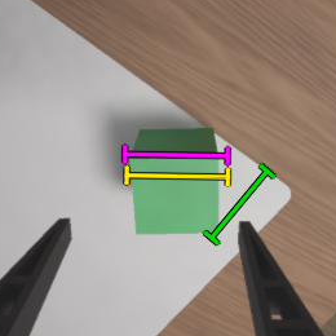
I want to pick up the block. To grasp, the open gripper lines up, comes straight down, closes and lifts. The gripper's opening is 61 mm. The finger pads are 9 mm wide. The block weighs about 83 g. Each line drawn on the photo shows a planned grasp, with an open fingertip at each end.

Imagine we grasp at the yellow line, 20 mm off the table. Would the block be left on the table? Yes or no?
No
